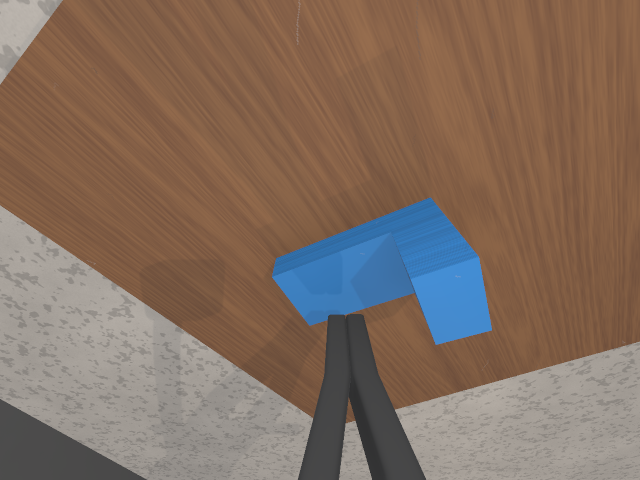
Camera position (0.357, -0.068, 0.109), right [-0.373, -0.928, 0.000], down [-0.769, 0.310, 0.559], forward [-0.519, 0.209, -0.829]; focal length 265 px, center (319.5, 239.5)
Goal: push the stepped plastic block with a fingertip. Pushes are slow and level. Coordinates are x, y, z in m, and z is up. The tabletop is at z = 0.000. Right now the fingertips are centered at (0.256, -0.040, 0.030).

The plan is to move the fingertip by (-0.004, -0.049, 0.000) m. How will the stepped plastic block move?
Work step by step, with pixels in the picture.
The push goes from (344, 330) to (455, 308).
In the picture, it goes mostly right.
The center of mass is at (386, 271). Projected to the push's height, it's at (394, 295).
The push's line passes below the center of mass.
Pushing right, below the center of mass, turns it counterclockwise.
Answer: It slides, and turns counterclockwise by about 20° (seen from above).
